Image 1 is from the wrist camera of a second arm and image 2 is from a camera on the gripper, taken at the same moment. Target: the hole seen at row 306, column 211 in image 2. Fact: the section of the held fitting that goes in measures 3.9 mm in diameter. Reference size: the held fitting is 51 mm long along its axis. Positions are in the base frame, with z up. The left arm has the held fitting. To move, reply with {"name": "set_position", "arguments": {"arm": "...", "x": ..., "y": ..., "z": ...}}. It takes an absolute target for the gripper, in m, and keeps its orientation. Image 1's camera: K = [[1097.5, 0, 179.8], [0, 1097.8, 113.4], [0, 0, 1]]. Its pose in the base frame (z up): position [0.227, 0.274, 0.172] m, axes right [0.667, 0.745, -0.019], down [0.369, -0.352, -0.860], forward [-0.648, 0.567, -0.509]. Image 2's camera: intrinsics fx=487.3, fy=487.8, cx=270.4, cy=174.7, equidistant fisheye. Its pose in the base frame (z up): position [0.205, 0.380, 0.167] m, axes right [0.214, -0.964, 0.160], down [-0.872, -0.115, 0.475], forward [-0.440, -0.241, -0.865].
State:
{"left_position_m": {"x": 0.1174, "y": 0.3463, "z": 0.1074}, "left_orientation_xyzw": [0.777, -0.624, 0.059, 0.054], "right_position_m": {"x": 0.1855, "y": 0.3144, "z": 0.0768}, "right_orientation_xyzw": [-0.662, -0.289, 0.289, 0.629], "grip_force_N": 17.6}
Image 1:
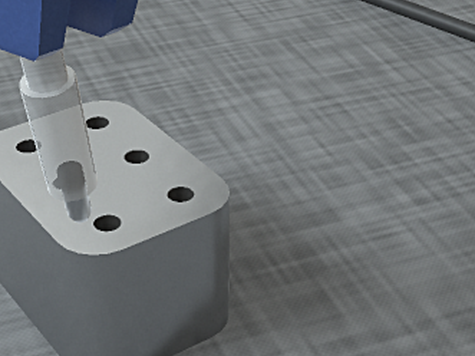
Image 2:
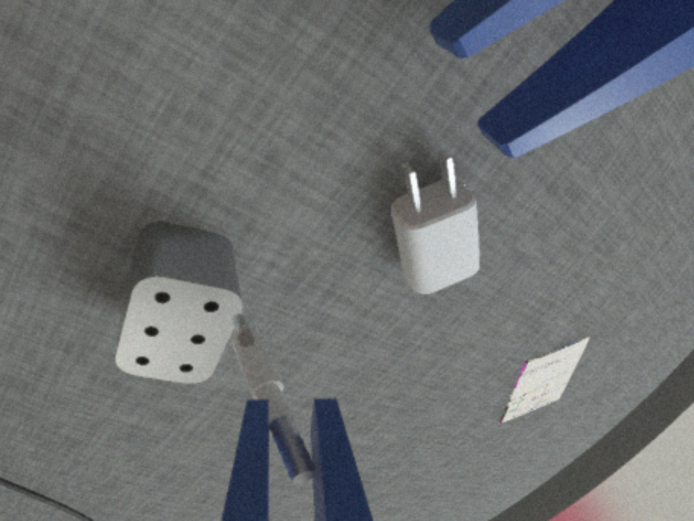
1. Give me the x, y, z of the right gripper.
{"x": 0.1855, "y": 0.3144, "z": 0.0768}
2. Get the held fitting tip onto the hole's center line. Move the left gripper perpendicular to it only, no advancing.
{"name": "set_position", "arguments": {"arm": "left", "x": 0.1153, "y": 0.3528, "z": 0.1074}}
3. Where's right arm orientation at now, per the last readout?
[-0.662, -0.289, 0.289, 0.629]
